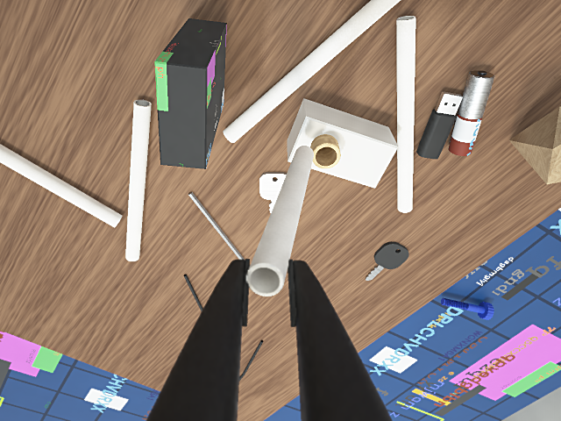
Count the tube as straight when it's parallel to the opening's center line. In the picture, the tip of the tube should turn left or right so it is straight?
left
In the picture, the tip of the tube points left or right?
right
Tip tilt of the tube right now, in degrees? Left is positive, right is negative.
-5°
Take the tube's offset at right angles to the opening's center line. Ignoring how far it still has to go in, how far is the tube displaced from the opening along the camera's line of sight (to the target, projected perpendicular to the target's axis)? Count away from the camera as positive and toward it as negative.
-8.1 mm
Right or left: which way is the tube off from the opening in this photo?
It's off to the left.
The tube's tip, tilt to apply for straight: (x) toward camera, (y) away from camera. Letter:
x
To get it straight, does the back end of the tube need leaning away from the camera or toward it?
Away from the camera
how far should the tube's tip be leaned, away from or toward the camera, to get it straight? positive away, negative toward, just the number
-14°
